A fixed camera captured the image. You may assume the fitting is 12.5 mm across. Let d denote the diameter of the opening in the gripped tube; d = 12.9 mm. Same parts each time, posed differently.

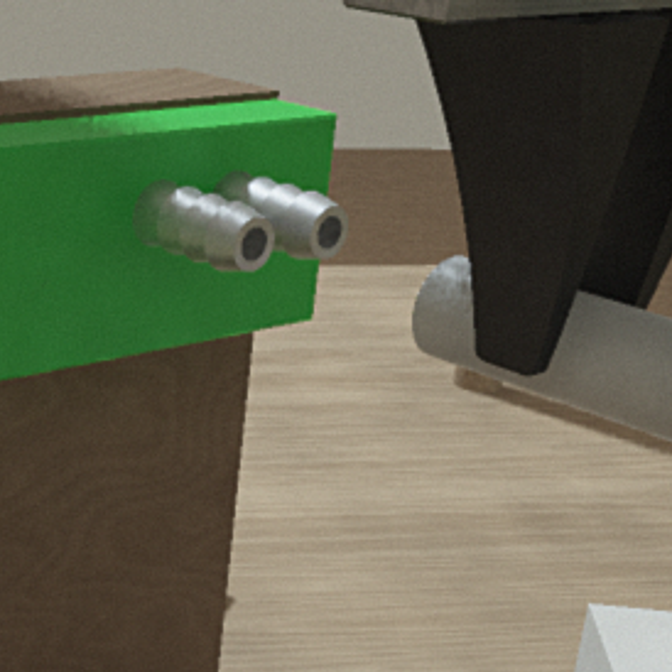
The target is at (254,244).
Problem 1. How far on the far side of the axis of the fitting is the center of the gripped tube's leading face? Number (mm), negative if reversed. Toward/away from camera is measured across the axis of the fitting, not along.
0

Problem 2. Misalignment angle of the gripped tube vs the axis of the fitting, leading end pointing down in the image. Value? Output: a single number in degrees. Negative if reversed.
0
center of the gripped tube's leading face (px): (445,306)
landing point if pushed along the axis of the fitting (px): (254,244)
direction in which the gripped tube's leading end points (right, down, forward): [-0.59, -0.37, 0.71]

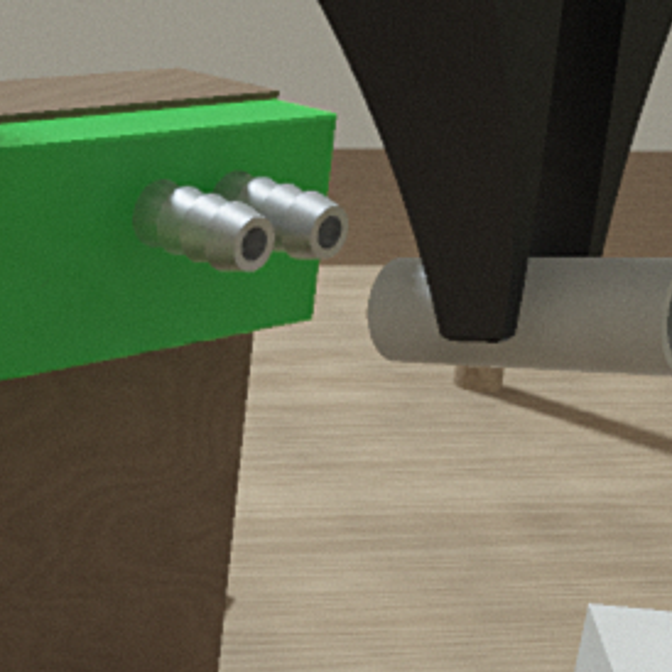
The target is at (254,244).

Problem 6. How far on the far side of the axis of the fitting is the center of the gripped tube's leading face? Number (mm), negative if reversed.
-8

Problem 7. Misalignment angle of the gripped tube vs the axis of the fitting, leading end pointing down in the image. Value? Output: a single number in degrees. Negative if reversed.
+14
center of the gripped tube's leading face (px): (397,310)
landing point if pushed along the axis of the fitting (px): (218,250)
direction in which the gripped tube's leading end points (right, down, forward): [-0.66, -0.14, 0.74]

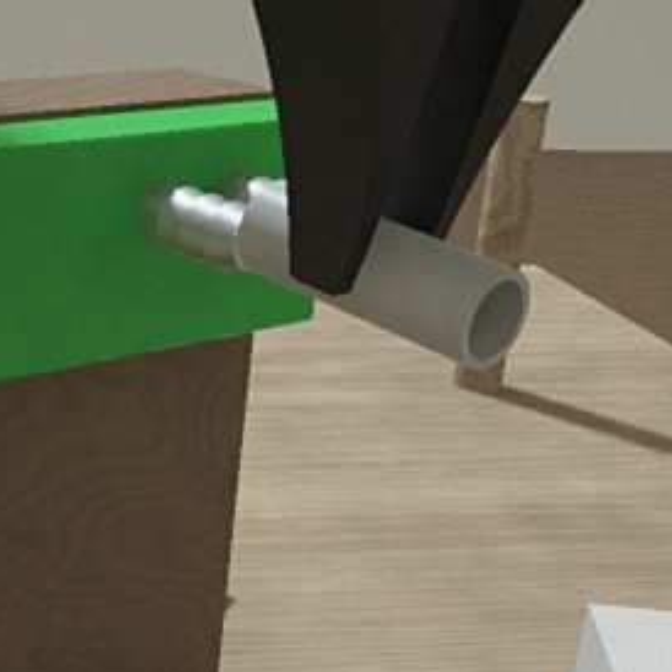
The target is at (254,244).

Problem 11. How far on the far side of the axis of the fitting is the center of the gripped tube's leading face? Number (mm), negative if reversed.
-5

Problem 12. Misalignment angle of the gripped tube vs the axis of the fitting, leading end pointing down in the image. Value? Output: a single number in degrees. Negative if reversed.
-4
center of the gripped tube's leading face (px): (269,226)
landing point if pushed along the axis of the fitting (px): (242,217)
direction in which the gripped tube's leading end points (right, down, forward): [-0.63, -0.44, 0.64]

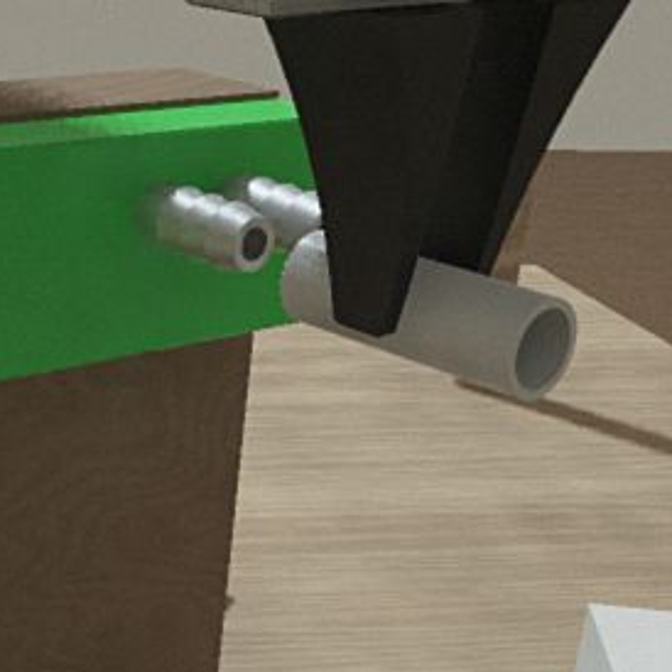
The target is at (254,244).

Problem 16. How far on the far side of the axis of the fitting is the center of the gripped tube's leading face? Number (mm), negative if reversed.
+2

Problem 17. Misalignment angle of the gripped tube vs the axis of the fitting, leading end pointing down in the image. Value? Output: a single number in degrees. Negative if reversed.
0
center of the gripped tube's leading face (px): (313,276)
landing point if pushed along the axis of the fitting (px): (257,257)
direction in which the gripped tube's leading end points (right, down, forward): [-0.60, -0.36, 0.71]

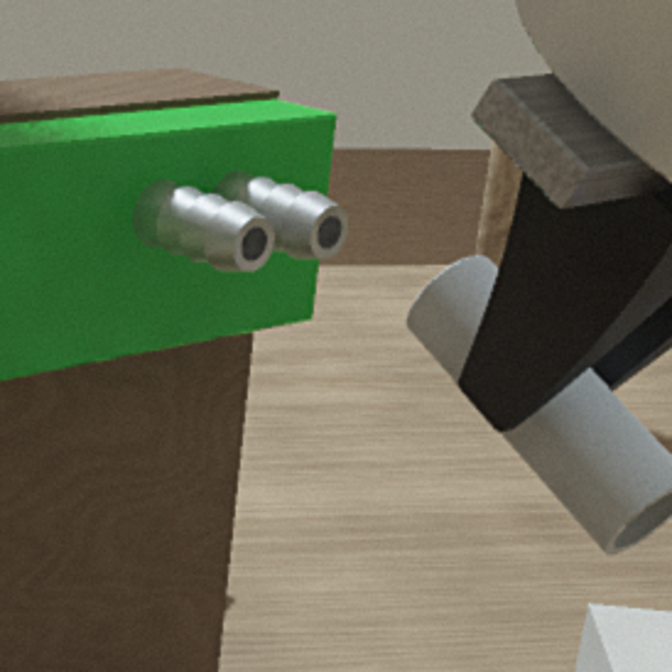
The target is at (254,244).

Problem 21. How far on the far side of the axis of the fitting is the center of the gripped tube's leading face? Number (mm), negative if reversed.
-1

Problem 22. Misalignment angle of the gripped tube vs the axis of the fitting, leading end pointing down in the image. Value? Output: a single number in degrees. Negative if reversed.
-27
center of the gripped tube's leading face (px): (447,293)
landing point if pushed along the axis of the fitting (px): (255,232)
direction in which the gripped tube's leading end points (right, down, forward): [-0.51, -0.75, 0.41]

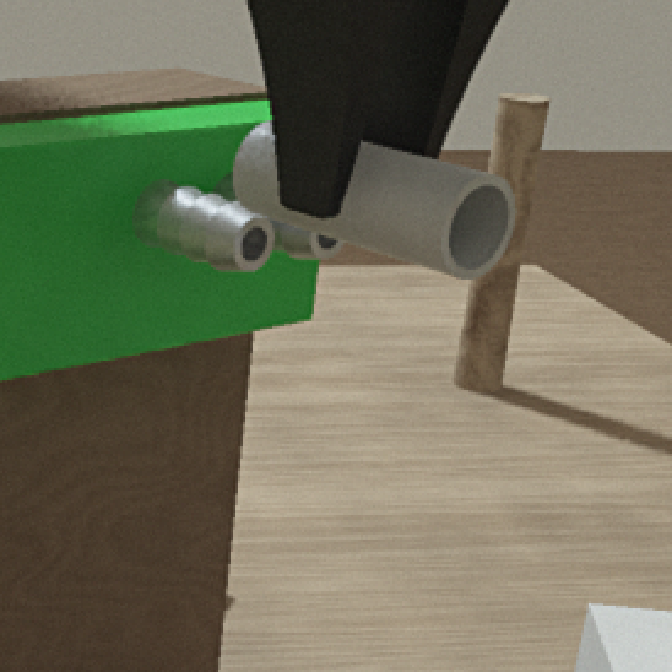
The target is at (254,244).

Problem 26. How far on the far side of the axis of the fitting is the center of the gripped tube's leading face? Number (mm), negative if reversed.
-3
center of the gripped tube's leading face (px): (267,167)
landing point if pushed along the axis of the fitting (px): (265,166)
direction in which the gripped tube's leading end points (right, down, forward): [-0.56, -0.38, 0.74]

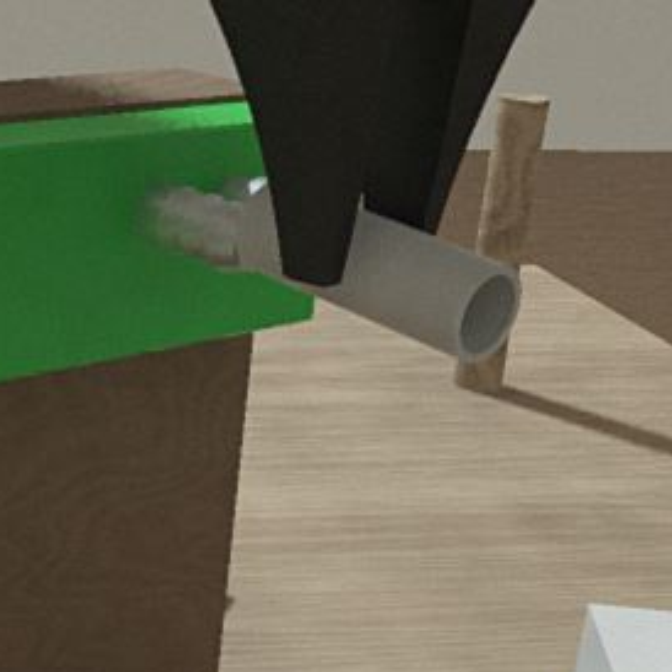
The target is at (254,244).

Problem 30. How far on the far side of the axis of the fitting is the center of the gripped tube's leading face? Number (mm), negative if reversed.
-1

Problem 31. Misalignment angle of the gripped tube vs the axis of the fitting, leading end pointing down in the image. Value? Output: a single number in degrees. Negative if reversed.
-4
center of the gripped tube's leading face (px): (267,224)
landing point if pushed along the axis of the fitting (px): (256,220)
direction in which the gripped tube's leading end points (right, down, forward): [-0.62, -0.43, 0.66]

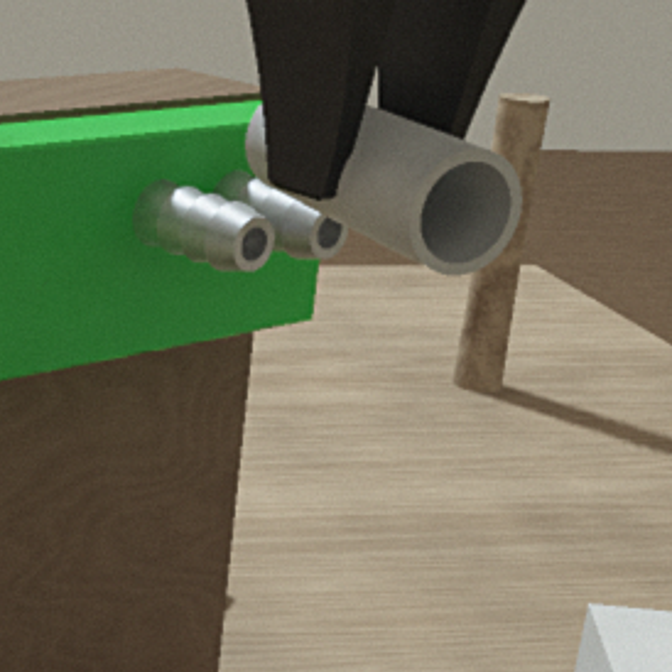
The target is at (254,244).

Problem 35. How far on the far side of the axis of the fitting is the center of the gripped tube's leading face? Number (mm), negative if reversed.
-29

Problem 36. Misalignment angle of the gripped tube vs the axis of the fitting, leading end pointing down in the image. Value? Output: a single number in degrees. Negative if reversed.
-5
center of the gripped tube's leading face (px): (293,137)
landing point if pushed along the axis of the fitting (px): (167,105)
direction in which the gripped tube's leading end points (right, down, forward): [-0.32, -0.43, 0.85]
